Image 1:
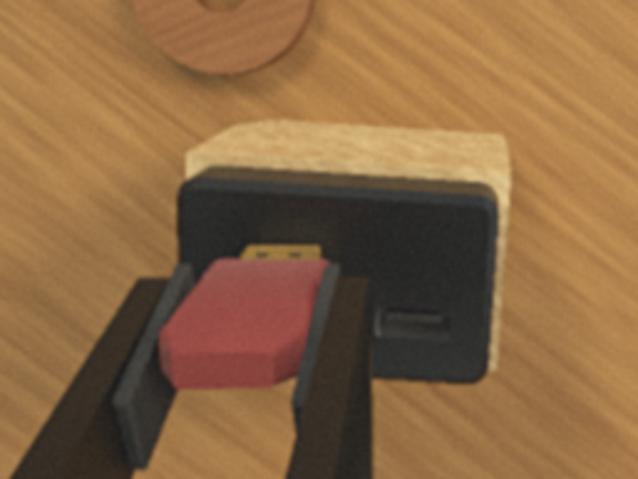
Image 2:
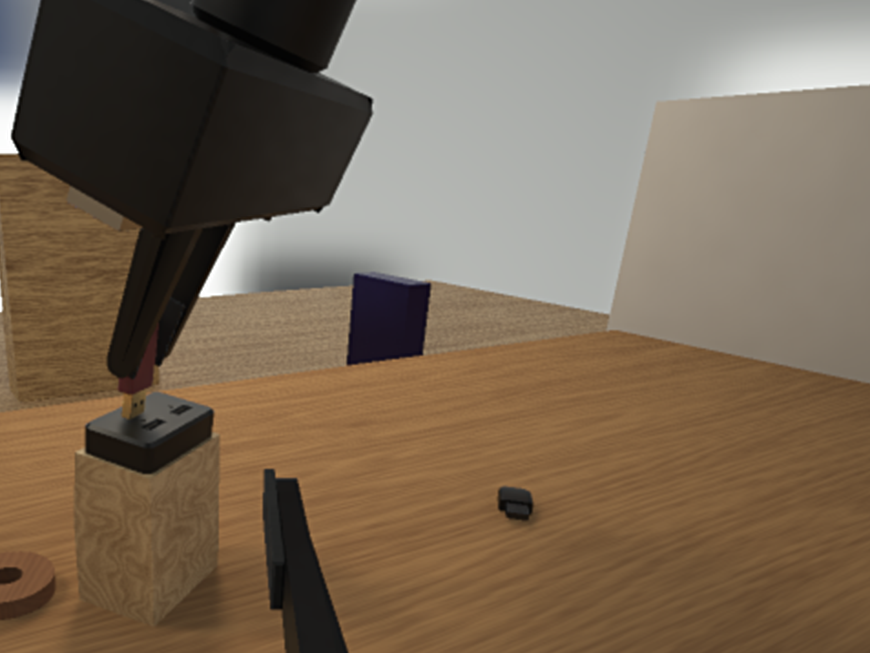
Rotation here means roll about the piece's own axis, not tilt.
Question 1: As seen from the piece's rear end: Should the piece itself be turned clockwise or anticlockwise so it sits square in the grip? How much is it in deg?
0°
